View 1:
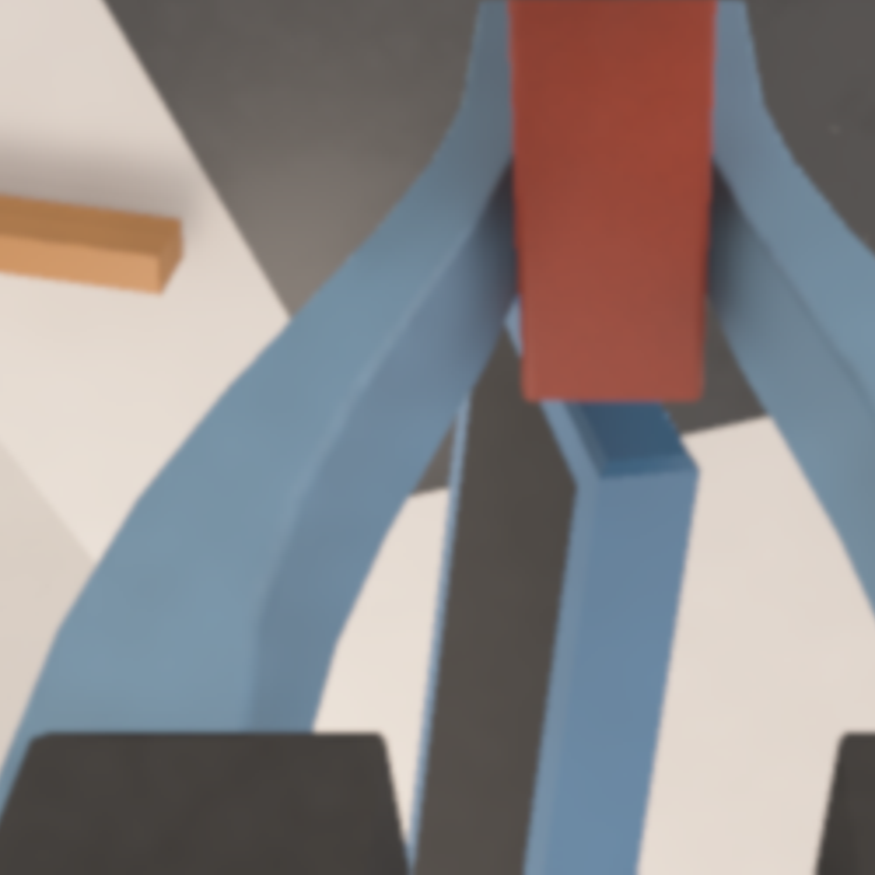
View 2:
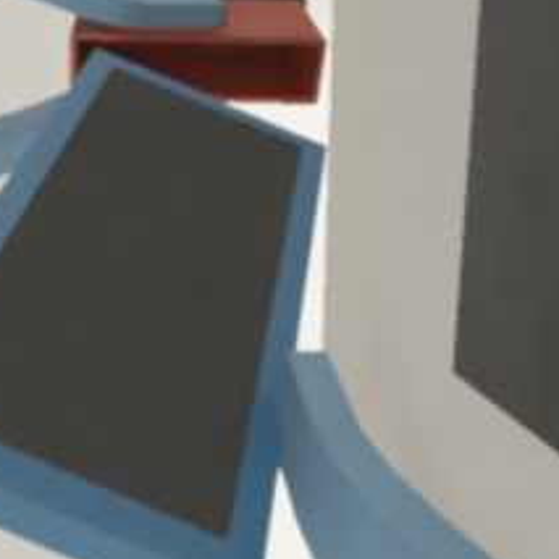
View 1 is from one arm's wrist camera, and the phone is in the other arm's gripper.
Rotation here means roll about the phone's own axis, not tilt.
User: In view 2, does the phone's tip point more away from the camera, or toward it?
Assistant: Away

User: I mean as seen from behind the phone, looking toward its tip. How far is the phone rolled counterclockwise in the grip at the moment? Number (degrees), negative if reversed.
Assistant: -16
